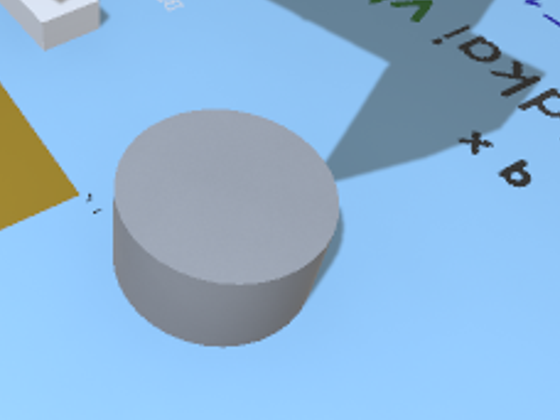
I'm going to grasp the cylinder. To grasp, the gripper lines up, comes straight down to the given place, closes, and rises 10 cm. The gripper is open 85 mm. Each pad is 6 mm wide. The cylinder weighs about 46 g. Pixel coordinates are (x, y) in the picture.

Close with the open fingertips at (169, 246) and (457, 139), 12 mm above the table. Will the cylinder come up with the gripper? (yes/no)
no
